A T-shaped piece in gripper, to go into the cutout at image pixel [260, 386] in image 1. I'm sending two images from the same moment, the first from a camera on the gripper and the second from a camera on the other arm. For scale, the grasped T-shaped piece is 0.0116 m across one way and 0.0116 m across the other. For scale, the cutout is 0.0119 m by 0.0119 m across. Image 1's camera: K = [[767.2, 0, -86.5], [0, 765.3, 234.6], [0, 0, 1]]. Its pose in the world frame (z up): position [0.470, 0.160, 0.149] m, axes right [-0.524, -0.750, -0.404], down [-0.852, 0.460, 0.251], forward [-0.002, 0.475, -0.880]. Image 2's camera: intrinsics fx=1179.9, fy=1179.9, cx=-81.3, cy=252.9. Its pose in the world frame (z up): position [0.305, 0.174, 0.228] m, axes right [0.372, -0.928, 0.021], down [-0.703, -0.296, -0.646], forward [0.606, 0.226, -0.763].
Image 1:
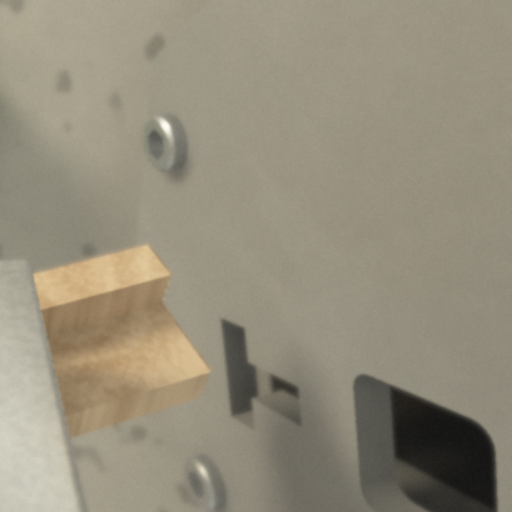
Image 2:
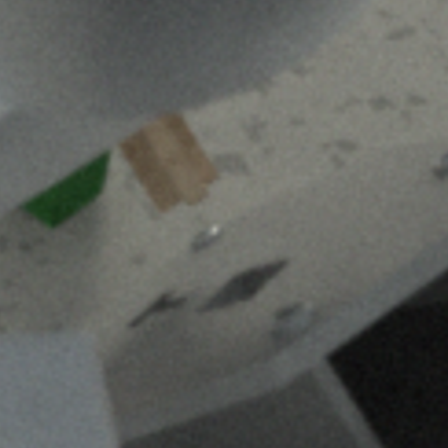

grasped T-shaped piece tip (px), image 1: (174, 332)
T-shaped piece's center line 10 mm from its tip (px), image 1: (72, 361)
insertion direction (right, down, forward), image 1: [0.96, -0.21, 0.17]
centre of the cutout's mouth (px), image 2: (164, 305)
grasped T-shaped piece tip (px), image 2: (193, 198)
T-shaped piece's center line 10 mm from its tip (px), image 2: (163, 148)
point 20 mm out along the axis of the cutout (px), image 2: (102, 209)
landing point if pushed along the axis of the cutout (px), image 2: (234, 262)
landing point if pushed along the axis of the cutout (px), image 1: (302, 298)

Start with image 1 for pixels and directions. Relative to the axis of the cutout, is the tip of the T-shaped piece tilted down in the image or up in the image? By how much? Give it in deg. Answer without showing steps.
1° up

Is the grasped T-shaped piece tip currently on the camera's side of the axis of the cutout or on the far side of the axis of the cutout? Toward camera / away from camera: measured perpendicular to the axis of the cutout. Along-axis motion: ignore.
camera's side

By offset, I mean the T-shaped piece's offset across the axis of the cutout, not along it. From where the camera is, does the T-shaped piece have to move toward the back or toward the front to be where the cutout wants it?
back

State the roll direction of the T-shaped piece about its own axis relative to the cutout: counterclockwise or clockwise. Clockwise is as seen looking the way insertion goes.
clockwise

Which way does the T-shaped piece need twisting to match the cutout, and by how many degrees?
Counterclockwise, 34°

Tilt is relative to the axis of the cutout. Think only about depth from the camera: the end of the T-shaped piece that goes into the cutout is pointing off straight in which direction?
Away from the camera

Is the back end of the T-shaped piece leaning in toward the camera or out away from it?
toward

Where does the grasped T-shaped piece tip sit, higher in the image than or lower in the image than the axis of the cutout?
higher

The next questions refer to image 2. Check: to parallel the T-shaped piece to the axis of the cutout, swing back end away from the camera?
yes

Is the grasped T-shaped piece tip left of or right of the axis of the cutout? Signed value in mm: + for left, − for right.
-14

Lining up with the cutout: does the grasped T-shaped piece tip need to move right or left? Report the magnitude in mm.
14 mm left
